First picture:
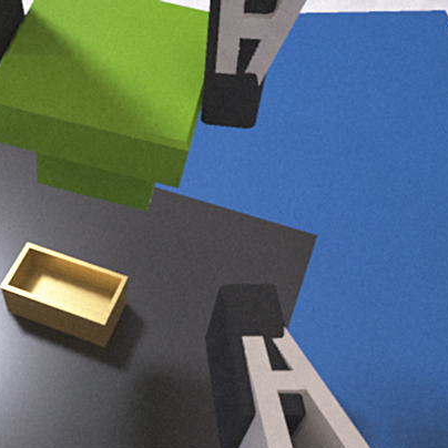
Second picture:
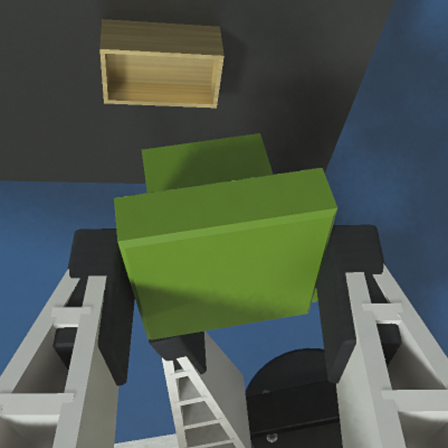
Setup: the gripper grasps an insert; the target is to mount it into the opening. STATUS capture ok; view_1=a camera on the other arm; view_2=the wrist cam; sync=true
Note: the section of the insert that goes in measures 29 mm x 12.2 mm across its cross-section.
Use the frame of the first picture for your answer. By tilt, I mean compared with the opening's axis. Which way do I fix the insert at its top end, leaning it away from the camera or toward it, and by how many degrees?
Away from the camera, 3°

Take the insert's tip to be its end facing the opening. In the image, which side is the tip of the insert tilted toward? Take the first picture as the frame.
Left

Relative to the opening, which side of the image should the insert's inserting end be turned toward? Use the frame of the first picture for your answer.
Right

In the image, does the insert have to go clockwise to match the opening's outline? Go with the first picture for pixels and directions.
Yes.

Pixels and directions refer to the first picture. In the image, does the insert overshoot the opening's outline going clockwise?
No.

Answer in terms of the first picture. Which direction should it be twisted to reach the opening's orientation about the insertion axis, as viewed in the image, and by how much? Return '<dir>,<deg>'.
clockwise,8

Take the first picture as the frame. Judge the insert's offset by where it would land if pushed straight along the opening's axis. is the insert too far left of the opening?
no

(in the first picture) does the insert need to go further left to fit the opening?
yes

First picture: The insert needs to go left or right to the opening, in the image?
Left

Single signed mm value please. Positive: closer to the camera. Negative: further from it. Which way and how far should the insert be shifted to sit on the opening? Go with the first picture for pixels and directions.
3.0

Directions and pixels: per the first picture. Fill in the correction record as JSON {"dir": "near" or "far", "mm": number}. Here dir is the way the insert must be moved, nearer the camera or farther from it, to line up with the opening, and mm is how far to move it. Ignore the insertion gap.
{"dir": "near", "mm": 3.0}
